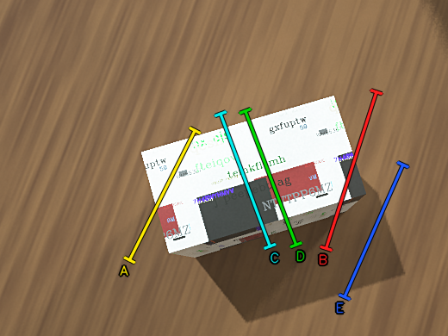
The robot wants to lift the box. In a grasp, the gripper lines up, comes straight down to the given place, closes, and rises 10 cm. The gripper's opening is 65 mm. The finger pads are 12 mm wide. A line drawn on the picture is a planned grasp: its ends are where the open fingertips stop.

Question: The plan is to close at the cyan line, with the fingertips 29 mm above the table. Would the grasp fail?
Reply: No
